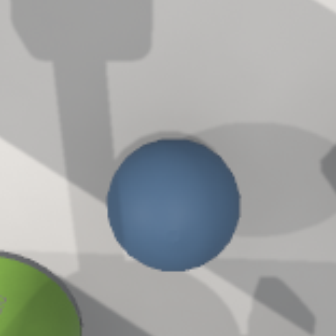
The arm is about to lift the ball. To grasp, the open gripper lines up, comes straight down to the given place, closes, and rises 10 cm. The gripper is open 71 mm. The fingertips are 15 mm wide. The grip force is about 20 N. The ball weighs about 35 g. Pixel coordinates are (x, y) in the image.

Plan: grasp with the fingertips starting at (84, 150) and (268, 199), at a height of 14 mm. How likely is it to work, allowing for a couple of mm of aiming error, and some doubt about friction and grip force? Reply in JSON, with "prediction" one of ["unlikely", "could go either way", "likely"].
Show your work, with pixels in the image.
Way in: clear.
The fingers overlap it by 34 mm from their tips.
Width at the pads: 47 mm
Once gripped, the pads press on it head-on.
Weight: about 35 g
Center of mass: (173, 205), 8 mm horizontally from the middle of where it's gripped
The pads can hold that.
Answer: {"prediction": "likely"}
